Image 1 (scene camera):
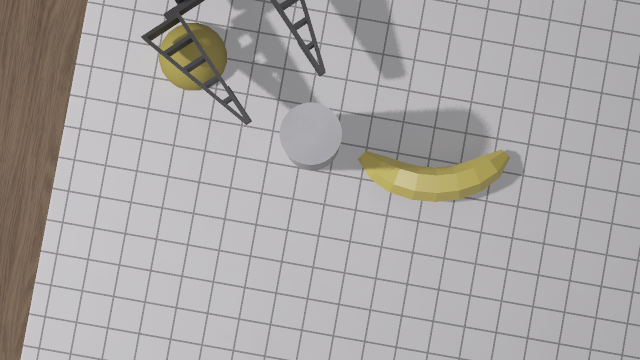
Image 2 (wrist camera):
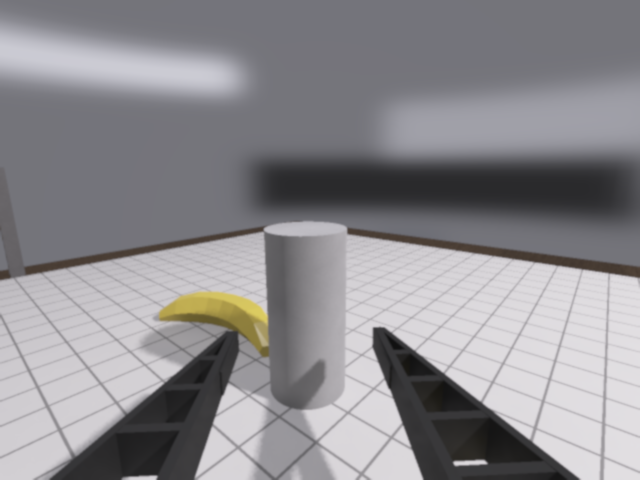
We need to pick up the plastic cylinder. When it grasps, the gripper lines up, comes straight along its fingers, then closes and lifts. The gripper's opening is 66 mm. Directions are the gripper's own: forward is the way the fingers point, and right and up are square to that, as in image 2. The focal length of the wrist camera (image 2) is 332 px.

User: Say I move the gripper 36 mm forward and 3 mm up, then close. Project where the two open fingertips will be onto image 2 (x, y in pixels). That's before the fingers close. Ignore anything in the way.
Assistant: (250, 305) and (360, 303)

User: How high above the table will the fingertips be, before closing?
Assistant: 55 mm

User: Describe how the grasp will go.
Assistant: It's held firmly, and lifts cleanly.

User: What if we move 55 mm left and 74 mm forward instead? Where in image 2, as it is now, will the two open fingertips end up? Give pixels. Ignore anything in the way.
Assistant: (180, 289) and (274, 287)

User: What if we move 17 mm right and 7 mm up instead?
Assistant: (273, 327) and (406, 323)

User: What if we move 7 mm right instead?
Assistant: (253, 340) and (386, 336)

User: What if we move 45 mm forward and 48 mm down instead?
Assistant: (256, 373) and (356, 369)

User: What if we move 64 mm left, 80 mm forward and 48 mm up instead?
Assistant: (163, 220) and (260, 219)

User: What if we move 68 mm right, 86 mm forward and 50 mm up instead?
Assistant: (352, 214) and (442, 213)

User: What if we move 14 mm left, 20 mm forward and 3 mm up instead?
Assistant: (219, 317) and (340, 314)

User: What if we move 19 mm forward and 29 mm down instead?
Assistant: (248, 369) and (364, 366)
